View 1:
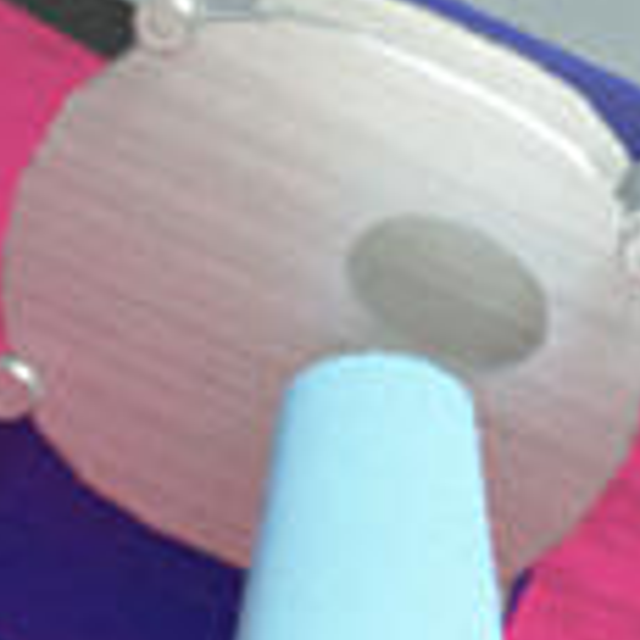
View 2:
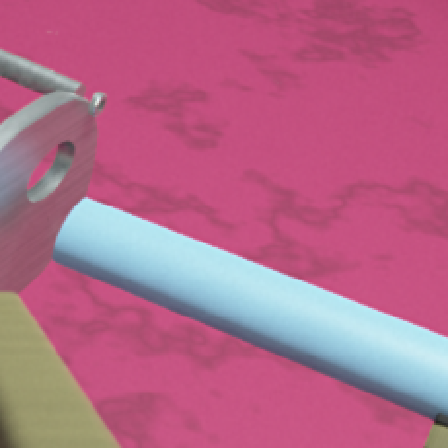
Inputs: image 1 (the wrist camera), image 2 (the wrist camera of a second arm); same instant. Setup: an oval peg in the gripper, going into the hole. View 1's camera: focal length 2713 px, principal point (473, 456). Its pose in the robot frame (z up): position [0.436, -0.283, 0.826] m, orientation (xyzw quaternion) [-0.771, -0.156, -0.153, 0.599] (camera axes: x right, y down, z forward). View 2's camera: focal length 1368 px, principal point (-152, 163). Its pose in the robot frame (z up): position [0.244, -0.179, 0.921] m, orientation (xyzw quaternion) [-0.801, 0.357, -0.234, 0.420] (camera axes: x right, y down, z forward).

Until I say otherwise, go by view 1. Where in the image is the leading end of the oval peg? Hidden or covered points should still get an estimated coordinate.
(375, 415)

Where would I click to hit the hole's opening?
(447, 294)

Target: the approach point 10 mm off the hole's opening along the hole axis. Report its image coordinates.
(438, 318)

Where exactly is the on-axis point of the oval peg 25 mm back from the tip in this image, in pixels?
(372, 504)

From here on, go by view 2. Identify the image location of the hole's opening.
(51, 171)

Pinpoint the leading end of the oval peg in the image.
(70, 229)

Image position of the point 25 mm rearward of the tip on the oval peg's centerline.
(196, 280)

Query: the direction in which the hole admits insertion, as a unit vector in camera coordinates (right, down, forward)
[-0.77, -0.39, 0.51]

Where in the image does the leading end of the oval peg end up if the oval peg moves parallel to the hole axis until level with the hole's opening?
(40, 215)

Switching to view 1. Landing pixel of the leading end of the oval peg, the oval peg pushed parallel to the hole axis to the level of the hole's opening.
(383, 396)

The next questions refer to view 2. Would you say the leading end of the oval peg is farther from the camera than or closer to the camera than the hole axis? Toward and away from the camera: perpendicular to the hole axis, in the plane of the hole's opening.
Farther

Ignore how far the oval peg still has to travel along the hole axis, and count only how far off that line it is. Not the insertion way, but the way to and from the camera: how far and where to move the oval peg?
5 mm closer to the camera

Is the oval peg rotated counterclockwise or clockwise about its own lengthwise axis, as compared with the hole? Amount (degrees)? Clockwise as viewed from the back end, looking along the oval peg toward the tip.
23° counterclockwise

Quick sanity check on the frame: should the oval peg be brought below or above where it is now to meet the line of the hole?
Above

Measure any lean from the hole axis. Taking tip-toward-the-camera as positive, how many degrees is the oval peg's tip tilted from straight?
3 degrees

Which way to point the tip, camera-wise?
Away from the camera.

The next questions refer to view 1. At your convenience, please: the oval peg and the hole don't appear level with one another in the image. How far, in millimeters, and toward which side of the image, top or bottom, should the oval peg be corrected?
Toward the top, 8 mm

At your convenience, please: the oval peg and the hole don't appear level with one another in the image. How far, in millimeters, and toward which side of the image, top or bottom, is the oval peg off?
Toward the bottom, 8 mm
